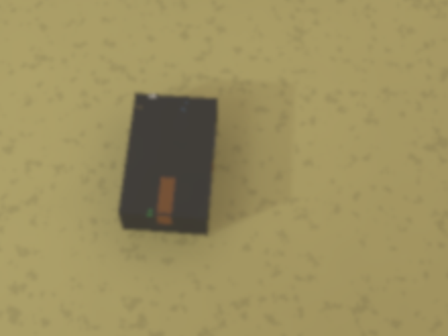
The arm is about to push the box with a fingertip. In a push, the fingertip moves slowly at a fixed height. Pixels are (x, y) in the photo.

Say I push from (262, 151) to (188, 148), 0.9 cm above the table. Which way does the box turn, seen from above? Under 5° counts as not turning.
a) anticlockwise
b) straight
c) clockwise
a
